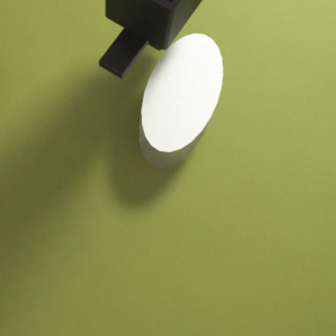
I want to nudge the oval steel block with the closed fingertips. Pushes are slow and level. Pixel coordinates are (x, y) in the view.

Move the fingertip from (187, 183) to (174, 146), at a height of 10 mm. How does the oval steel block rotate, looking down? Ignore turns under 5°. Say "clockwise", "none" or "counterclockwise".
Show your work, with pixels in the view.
In the view, it goes mostly up.
The center of mass is at (179, 100).
The push's line passes left of the center of mass.
Pushing up, left of the center of mass, turns it clockwise.
Answer: clockwise
